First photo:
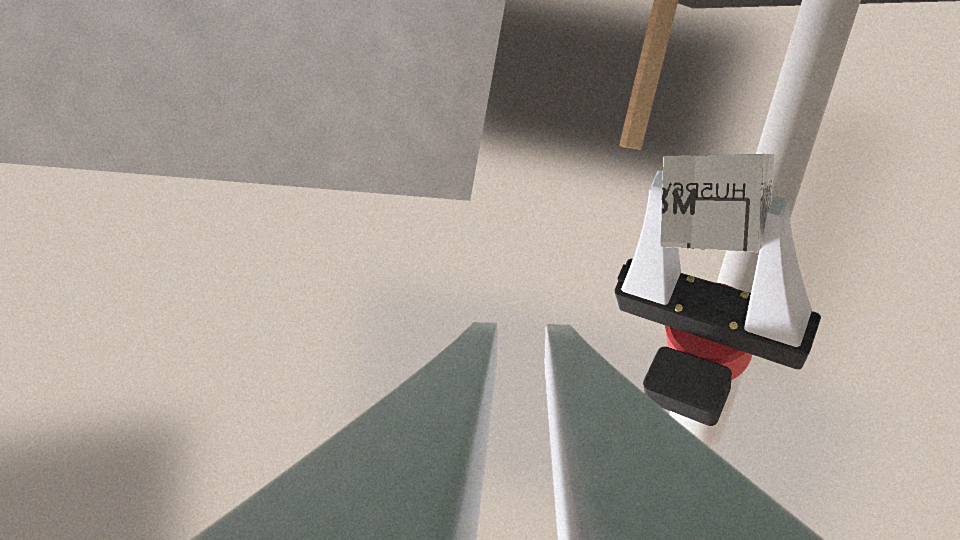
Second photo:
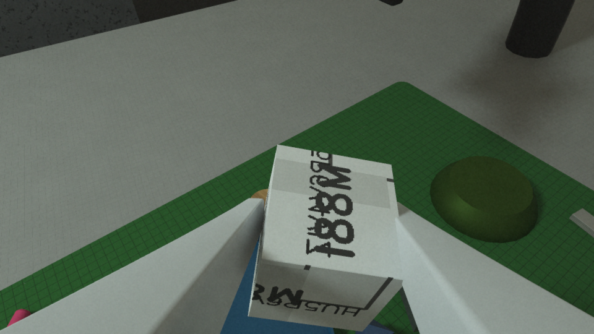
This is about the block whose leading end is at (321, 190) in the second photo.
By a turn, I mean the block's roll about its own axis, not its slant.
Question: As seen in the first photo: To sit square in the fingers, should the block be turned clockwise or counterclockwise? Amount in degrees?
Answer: Clockwise, 13 degrees
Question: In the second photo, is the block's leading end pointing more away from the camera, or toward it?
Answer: Away
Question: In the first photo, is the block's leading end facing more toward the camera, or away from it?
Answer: Toward
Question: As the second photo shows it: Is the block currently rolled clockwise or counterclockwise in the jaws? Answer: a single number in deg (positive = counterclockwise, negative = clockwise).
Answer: -13
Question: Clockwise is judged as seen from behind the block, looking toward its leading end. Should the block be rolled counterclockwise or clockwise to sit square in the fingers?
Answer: Counterclockwise
